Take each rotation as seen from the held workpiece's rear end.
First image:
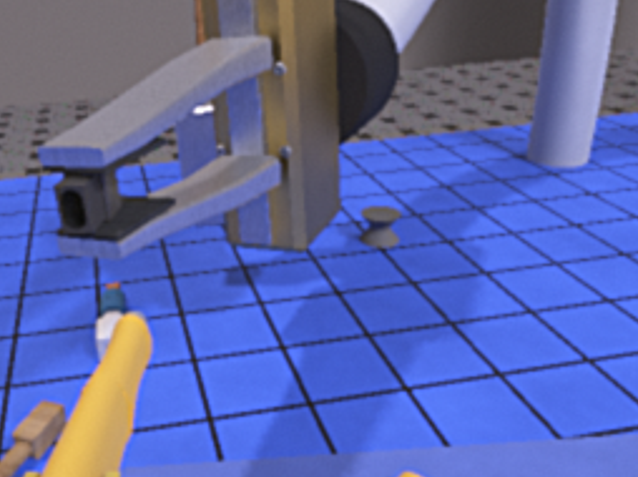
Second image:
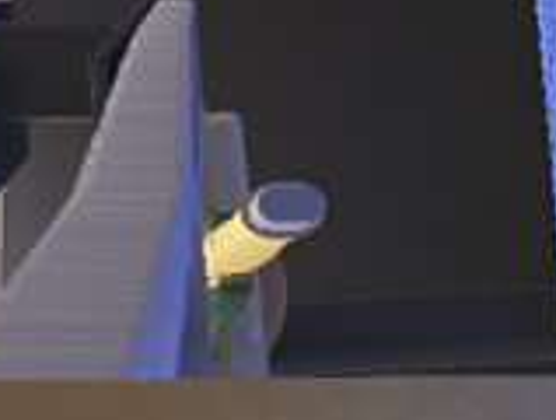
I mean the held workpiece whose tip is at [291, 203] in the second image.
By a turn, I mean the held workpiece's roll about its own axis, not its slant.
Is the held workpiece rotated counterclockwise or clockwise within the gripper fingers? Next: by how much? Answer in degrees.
6 degrees counterclockwise
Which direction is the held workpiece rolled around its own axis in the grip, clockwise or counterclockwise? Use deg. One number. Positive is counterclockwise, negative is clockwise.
+6
